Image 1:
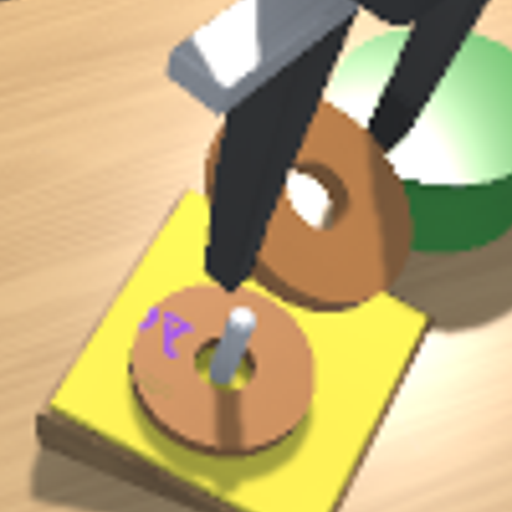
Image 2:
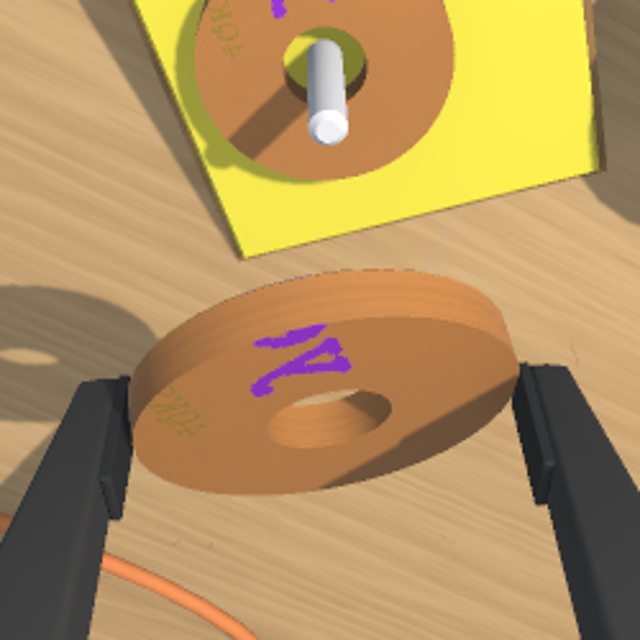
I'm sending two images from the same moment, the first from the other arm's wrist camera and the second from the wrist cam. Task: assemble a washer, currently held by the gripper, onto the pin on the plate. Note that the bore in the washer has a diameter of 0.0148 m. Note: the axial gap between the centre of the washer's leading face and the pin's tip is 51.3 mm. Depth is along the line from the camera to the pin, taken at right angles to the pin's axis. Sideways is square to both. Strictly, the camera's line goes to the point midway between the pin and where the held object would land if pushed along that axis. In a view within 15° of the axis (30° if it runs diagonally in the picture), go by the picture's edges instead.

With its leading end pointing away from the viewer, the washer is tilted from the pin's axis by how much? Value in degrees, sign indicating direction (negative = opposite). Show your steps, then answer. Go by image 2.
If it were straight, the washer would be seen about 44° from end-on
It's seen about 63° from end-on
Its rear end leans 63 - 44 = 19° away from the viewer, so its leading end points toward the viewer
So: -19
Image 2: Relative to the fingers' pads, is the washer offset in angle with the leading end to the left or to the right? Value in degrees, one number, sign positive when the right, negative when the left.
-9
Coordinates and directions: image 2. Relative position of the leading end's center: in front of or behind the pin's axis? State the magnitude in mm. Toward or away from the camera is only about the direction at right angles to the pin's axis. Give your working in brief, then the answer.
Image 2: leading end at (320, 376), pin at (328, 131)
Image 1: leading end at (302, 206), pin at (243, 317)
Let g be the gap along the axis, d the offset away from image 2's camera, and s the offset to the right in image 2
s ≈ -2.4 mm
In image 2 it looks 28.1 mm out along the axis: 0.49 g + 0.87 d + 0.01 s = 28.1
In image 1 it looks 24.6 mm out along the axis: 0.54 g - 0.31 d + 0.79 s = 24.6
Solving: g = 51.1 mm, d = 3.5 mm
So: Behind, 3.5 mm
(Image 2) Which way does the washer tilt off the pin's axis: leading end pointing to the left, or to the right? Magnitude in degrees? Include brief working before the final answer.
Leading end at (320, 376)
10 mm back along its center line: (336, 453)
If it were straight, that would be at (322, 438)
The difference has a component of 13.7 px to the right
At about 8.93 px/mm, that's 13.7 / 8.93 = 1.5 mm
Its rear end leans asin(1.5 / 10) = 9° that way, so its leading end points to the left
So: Left, 9°
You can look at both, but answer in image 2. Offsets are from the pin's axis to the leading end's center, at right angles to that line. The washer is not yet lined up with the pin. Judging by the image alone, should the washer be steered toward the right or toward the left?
Toward the right
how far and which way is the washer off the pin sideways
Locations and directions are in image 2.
2.4 mm left
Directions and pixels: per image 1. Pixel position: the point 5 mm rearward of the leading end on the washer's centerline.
(317, 196)
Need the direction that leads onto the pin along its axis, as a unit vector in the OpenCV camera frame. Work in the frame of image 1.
[-0.17, 0.36, 0.92]
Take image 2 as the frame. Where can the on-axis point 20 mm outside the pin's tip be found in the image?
(332, 202)
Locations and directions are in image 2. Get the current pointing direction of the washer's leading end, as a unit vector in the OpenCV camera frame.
[-0.19, -0.87, 0.46]
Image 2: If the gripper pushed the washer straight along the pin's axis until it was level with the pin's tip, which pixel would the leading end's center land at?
(314, 153)
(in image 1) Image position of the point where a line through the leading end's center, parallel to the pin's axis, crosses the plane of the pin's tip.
(249, 334)
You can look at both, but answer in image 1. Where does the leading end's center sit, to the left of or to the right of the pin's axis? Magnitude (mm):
Right, 2.6 mm
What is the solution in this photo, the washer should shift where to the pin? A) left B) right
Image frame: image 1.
A
